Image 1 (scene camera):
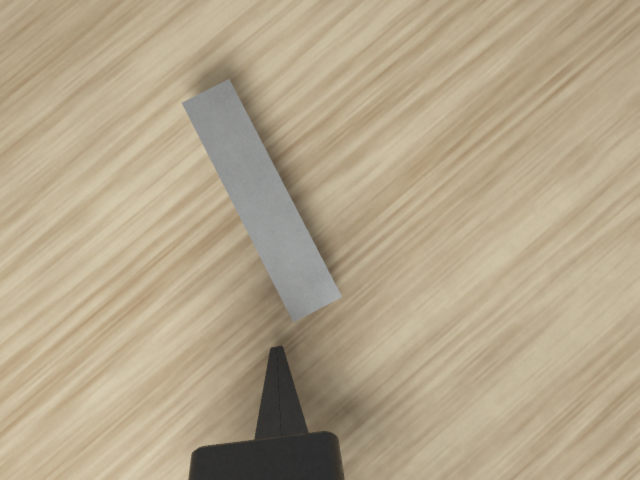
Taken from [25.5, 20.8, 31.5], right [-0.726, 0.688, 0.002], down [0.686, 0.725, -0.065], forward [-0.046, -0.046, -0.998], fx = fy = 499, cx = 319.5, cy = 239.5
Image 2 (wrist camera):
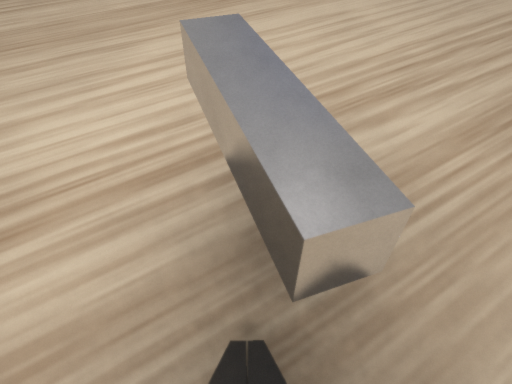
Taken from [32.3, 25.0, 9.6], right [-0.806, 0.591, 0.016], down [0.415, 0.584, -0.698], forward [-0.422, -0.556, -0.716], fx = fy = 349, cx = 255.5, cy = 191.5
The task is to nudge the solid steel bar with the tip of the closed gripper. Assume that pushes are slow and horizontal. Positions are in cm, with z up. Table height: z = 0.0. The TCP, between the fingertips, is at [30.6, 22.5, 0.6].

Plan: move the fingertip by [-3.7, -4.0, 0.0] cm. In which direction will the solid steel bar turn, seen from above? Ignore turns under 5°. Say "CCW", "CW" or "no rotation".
CCW

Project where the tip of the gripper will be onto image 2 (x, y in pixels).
[268, 197]

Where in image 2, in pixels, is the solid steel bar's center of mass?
[258, 117]
